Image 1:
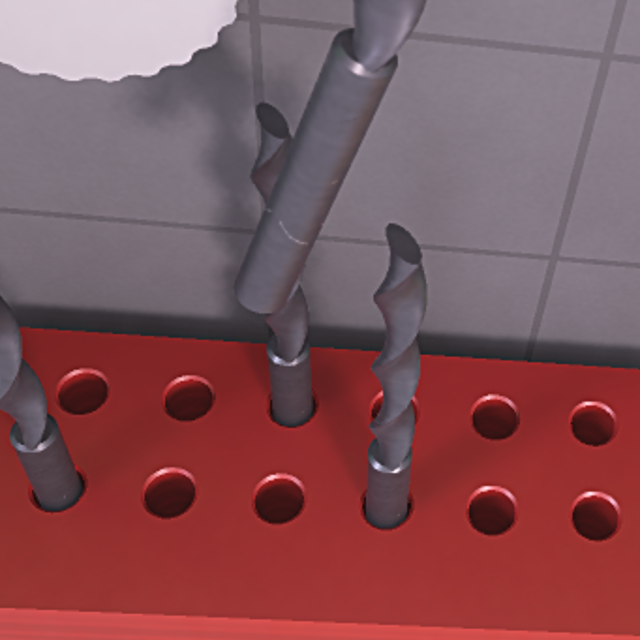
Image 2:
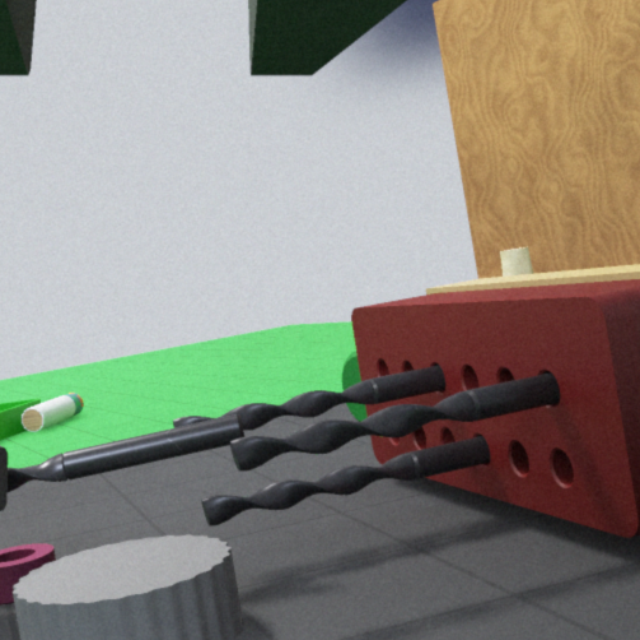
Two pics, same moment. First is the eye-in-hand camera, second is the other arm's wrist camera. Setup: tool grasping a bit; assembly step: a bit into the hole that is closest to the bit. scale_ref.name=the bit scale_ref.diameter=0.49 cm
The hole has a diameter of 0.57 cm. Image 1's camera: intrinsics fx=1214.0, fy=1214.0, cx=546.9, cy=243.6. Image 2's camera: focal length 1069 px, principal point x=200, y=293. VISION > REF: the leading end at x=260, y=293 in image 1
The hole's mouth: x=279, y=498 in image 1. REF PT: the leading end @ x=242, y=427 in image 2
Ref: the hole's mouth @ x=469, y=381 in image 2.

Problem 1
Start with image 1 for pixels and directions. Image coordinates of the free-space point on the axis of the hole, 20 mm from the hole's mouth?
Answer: x=271, y=417
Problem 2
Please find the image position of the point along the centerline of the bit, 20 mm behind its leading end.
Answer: x=323, y=150
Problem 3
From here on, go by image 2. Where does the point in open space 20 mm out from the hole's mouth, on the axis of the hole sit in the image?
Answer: x=368, y=402
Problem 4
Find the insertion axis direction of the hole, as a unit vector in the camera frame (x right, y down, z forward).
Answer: [0.95, -0.16, 0.25]
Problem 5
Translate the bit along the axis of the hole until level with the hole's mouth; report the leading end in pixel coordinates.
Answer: x=469, y=380
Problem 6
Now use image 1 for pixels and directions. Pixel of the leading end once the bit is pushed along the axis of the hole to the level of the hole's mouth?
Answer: x=280, y=500
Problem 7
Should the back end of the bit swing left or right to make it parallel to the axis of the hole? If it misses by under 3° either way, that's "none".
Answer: left
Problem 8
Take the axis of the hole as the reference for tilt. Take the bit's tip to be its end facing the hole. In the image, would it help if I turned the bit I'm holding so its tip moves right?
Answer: Yes
